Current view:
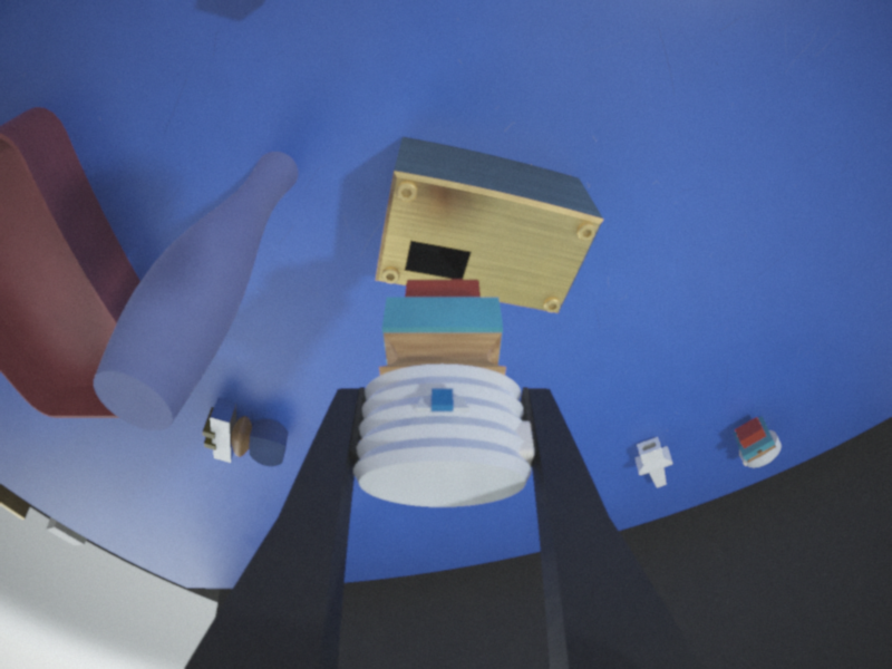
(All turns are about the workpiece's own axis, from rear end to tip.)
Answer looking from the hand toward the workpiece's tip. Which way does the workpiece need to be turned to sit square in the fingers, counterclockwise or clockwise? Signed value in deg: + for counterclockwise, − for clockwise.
0
